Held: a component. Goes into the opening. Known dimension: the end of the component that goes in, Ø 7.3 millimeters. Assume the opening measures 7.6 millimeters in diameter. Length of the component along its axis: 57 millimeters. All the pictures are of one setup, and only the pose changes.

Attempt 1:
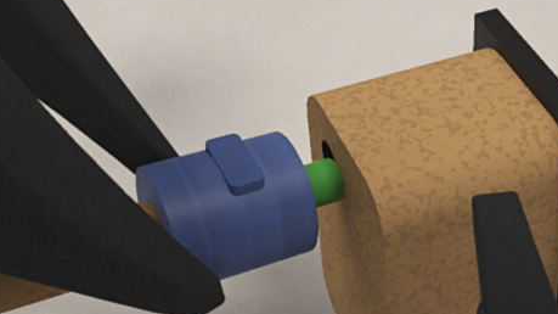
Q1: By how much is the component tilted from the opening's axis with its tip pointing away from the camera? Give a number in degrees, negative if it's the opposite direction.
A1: +7.2

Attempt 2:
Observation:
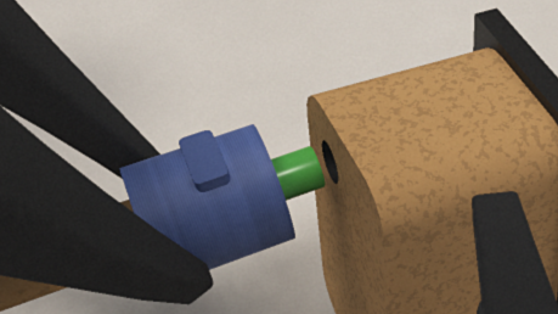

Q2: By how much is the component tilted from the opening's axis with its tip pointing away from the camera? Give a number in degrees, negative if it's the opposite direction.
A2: -5.1

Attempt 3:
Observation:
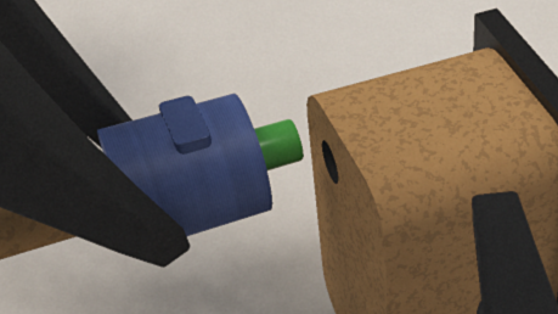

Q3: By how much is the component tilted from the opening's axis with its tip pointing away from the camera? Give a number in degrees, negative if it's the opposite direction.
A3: -0.5

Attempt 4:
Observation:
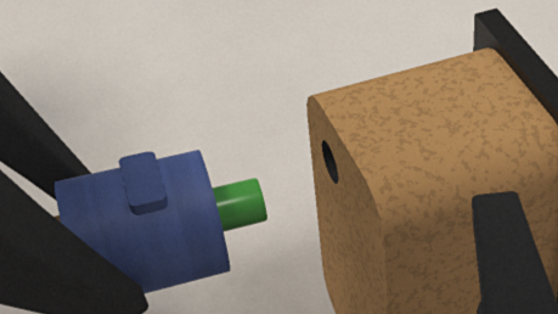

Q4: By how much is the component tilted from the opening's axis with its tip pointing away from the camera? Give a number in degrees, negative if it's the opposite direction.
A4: -3.2

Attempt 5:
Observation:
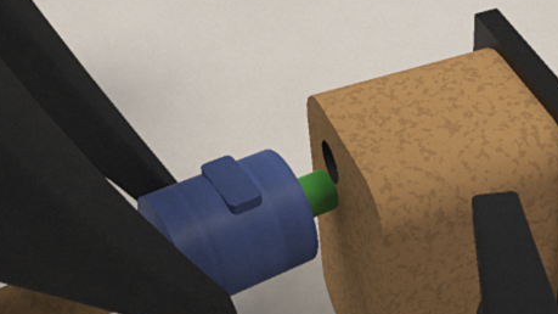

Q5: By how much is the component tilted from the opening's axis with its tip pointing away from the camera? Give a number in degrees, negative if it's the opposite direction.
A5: +8.1

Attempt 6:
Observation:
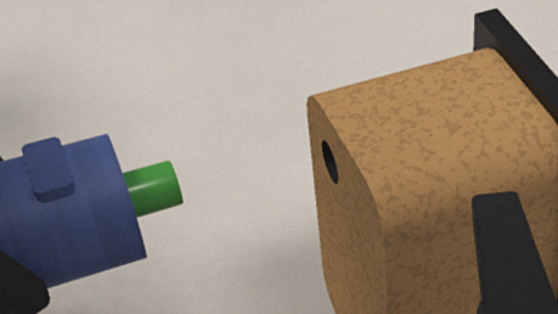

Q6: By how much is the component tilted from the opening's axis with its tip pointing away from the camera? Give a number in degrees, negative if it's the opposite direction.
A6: 0.0

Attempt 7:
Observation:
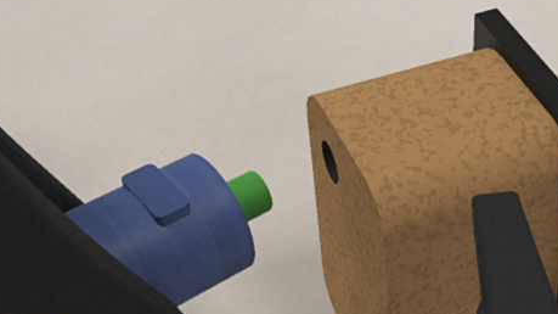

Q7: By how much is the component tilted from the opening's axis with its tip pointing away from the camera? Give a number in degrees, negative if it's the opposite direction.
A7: +11.7

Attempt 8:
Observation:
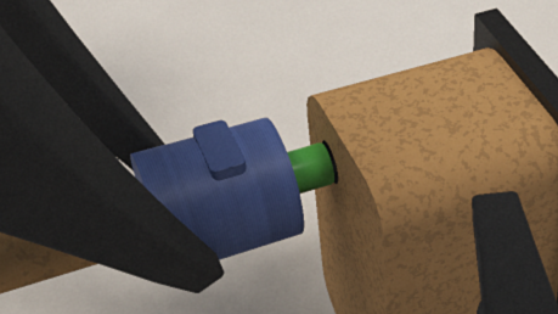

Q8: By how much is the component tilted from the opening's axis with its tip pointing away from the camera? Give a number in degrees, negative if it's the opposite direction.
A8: 0.0
